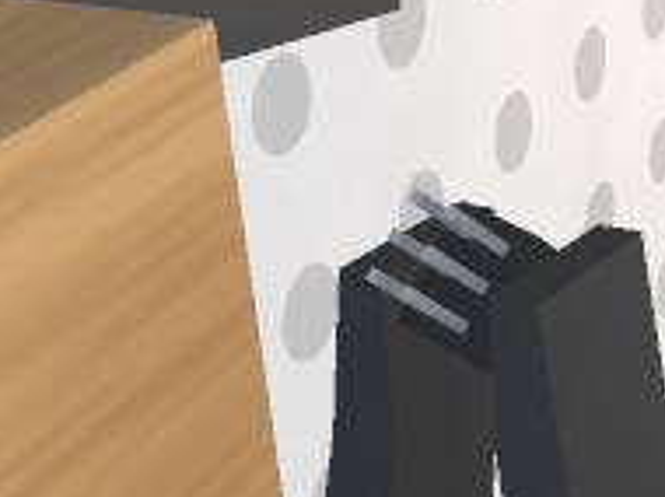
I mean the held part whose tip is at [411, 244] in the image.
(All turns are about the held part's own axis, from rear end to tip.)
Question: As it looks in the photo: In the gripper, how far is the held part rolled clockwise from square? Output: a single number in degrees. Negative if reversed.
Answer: 14
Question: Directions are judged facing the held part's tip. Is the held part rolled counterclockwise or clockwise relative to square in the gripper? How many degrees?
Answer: Clockwise, 14°
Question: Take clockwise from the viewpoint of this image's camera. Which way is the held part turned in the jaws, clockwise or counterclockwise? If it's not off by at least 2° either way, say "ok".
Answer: Clockwise
